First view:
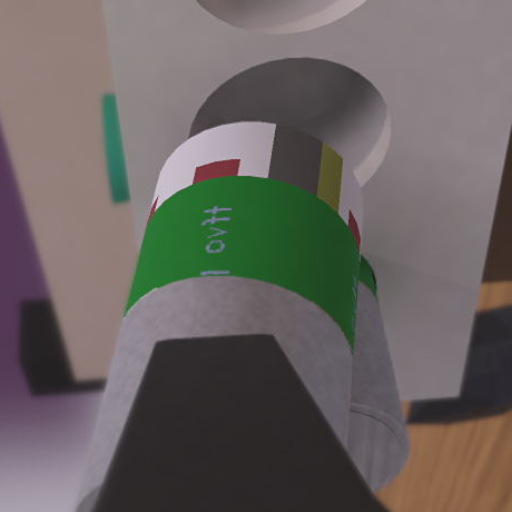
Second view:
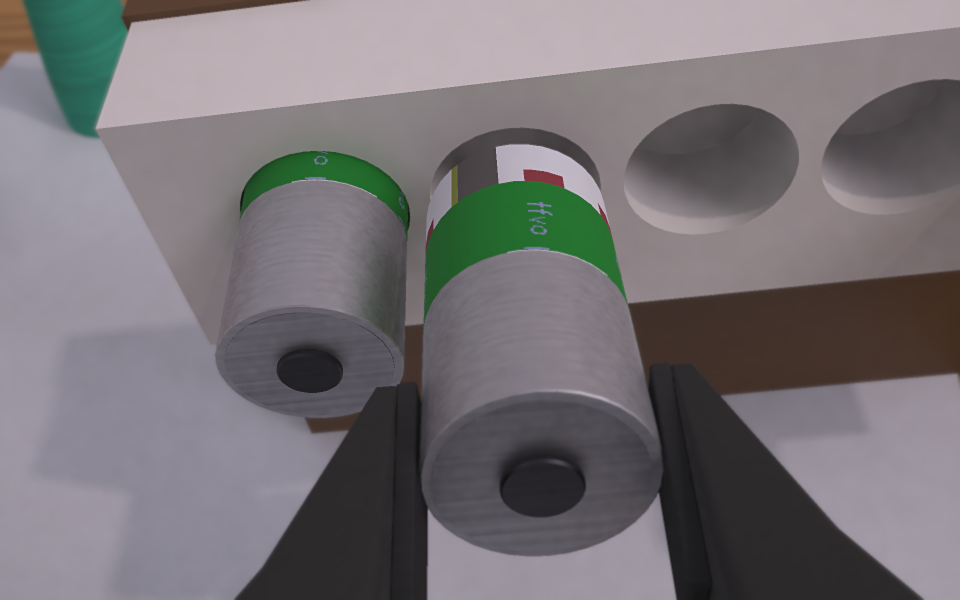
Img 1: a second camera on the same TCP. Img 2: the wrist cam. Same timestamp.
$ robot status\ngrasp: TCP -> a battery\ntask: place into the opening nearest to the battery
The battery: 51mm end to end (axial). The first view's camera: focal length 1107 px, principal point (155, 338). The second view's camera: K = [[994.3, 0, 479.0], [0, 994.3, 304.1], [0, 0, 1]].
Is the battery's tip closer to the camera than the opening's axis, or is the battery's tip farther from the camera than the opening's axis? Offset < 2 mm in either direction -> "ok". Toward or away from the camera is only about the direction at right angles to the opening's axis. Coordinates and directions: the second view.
closer
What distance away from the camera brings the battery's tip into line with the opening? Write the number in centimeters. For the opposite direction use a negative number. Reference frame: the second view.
0.50
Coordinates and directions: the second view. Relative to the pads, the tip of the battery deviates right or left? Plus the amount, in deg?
left, 0.9°
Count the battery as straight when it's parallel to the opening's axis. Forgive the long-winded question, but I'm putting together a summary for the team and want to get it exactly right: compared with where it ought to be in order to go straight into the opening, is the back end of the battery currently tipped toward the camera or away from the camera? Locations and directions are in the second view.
Toward
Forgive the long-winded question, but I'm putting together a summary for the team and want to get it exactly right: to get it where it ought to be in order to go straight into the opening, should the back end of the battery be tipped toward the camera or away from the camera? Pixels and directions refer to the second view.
Away
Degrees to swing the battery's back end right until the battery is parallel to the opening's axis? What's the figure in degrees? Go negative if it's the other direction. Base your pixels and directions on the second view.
-0.8
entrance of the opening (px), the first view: (288, 143)
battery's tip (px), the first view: (258, 203)
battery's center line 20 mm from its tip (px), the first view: (239, 320)
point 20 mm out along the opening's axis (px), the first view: (307, 249)
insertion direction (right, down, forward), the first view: [-0.03, -0.76, 0.65]
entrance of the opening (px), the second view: (515, 194)
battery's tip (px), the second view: (515, 222)
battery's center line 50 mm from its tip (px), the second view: (542, 481)
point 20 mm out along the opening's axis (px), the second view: (522, 290)
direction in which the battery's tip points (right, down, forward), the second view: [-0.03, -0.61, 0.79]
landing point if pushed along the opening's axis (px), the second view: (512, 170)
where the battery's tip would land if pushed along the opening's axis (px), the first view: (250, 146)
